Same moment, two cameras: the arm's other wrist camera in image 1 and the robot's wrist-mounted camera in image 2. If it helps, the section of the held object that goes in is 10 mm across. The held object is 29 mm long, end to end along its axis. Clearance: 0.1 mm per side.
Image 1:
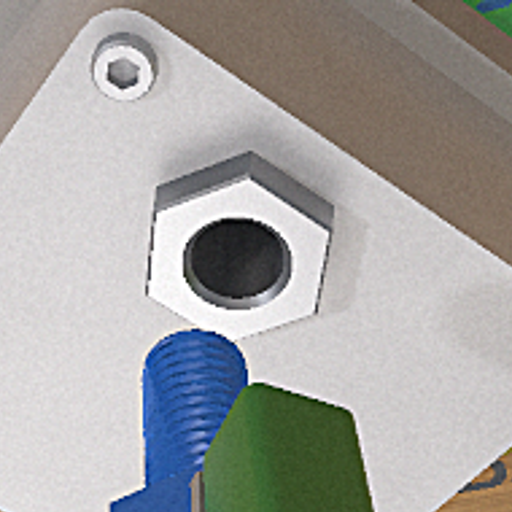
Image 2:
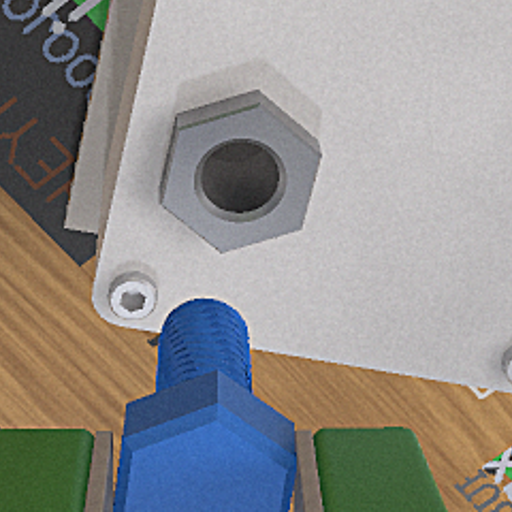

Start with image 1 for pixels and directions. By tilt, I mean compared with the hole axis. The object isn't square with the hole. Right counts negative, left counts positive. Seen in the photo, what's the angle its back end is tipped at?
-6°
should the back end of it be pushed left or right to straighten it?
left
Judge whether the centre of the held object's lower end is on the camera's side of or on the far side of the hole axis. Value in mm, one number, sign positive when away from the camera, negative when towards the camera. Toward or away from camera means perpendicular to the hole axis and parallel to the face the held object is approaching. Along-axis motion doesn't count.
-6.9
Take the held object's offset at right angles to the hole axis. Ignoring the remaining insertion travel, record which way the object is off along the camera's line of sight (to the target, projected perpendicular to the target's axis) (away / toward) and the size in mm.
Toward, 6.9 mm
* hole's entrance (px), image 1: [236, 264]
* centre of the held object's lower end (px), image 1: [194, 368]
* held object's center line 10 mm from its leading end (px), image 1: [197, 439]
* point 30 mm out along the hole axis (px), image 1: [221, 449]
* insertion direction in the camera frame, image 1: [0.10, -0.74, 0.66]
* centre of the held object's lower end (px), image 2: [203, 336]
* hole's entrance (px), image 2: [240, 181]
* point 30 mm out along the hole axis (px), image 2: [256, 308]
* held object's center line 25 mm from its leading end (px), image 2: [203, 470]
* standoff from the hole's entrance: 26.9 mm
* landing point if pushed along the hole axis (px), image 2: [198, 219]
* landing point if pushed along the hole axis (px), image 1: [211, 206]
